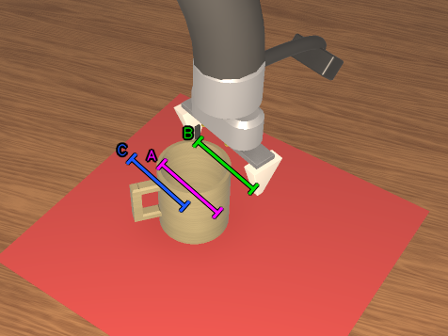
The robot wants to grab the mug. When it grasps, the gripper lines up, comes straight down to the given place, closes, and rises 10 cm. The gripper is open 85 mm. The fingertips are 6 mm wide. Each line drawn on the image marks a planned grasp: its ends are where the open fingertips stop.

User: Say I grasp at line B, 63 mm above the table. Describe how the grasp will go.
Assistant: It slips out as the fingers close.
